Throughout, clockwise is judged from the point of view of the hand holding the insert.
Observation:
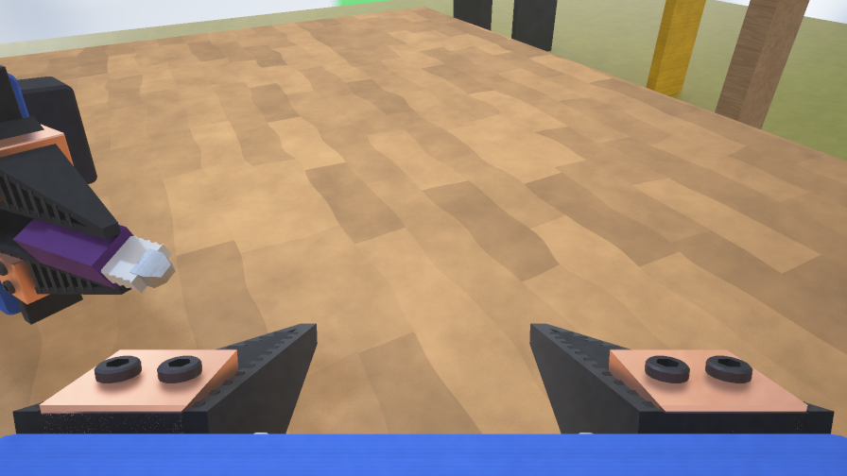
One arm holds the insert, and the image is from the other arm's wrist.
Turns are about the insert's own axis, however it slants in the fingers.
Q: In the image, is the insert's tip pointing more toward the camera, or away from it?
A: toward
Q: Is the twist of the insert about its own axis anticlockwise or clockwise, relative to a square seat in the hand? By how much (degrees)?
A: 24 degrees clockwise
